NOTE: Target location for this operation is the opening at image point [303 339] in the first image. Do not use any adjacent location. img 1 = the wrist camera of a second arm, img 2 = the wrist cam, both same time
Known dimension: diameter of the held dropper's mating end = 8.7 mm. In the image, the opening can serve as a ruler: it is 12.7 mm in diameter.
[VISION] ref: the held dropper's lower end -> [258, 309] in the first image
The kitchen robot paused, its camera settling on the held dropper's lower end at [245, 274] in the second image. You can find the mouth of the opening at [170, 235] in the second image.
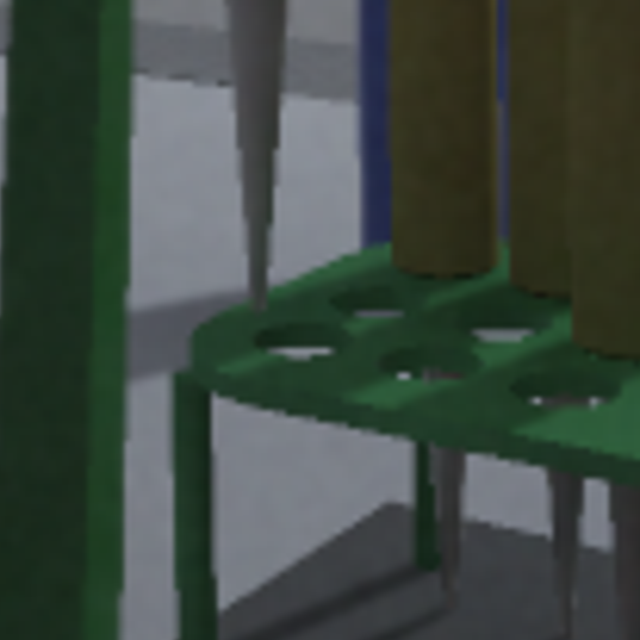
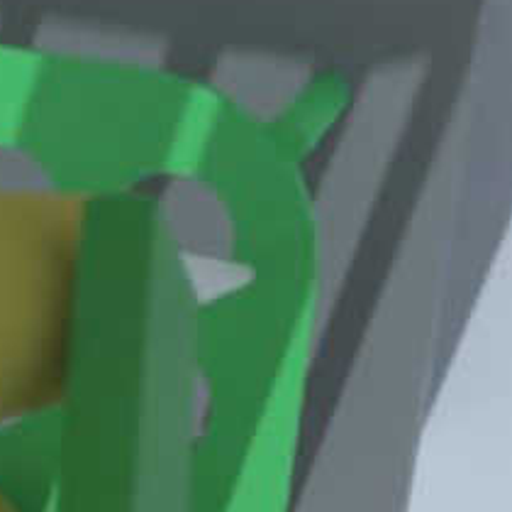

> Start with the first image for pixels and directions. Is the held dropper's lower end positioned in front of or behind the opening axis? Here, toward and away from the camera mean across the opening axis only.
Behind
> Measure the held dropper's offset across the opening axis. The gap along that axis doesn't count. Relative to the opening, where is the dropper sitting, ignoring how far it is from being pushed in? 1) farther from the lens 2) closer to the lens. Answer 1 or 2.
1
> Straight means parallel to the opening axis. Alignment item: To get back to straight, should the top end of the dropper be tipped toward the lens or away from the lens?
The top end should be tipped 12° away from the lens.
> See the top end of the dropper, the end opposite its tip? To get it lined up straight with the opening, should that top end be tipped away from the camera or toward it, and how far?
Away from the camera, 12 degrees.
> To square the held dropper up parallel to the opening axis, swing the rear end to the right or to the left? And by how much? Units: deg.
1° left
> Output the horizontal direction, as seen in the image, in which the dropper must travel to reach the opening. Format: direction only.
right
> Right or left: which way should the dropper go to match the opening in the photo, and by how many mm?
Right, 5.5 mm
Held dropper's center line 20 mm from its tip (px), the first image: [257, 163]
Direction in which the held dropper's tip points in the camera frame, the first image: [0.00, 0.95, 0.30]
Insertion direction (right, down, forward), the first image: [0.02, 0.99, 0.10]
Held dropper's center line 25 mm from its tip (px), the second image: [173, 282]
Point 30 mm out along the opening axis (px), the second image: [105, 301]
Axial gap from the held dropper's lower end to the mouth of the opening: 1.9 mm
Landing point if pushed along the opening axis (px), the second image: [247, 270]
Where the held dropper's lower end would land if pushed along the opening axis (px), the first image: [258, 324]
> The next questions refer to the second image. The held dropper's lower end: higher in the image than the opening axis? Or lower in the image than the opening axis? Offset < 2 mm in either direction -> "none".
Lower
